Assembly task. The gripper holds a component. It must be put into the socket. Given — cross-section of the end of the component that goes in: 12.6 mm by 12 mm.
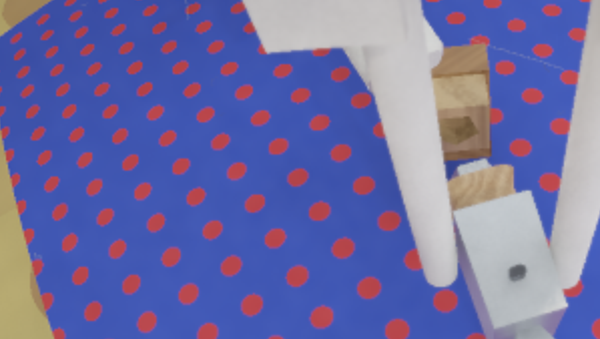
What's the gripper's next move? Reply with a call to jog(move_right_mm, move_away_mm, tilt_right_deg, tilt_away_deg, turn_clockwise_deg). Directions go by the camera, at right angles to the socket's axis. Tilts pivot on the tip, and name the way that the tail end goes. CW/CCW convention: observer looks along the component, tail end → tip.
jog(-3.3, 8.6, -12, -9, 0)
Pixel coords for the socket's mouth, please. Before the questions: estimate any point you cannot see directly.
(455, 130)
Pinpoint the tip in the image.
(471, 171)
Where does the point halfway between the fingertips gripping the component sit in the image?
(502, 268)
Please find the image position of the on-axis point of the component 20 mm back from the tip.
(494, 238)
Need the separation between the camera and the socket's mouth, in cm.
19.7 cm
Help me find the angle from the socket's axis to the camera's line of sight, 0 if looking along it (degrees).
52
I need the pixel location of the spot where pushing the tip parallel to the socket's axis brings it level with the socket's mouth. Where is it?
(465, 110)
